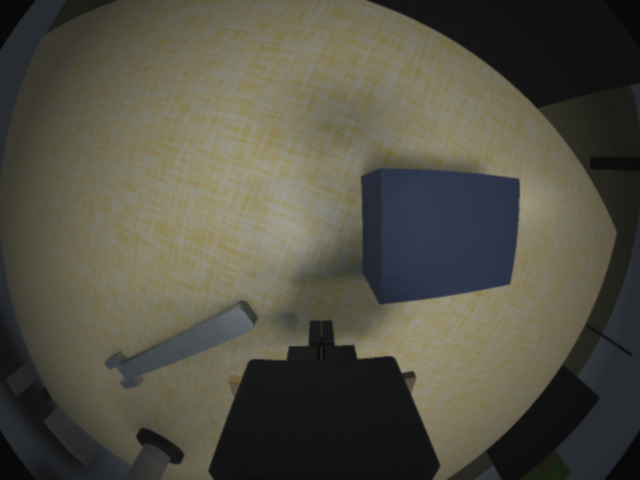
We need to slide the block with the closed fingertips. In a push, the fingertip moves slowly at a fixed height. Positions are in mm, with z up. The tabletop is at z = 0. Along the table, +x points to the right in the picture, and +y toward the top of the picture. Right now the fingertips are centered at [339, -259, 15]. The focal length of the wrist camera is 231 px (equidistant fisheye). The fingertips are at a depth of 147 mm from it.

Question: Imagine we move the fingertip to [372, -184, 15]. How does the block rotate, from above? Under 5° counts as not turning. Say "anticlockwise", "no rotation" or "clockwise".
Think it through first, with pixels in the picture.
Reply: The push goes from [321, 336] to [377, 225].
In the picture, it goes mostly up.
The center of mass is at [441, 229]. Projected to the push's height, it's at [434, 227].
The push's line passes left of the center of mass.
Pushing up, left of the center of mass, turns it clockwise.
Answer: clockwise

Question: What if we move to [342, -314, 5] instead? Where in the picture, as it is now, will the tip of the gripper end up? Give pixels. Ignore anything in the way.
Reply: [323, 381]
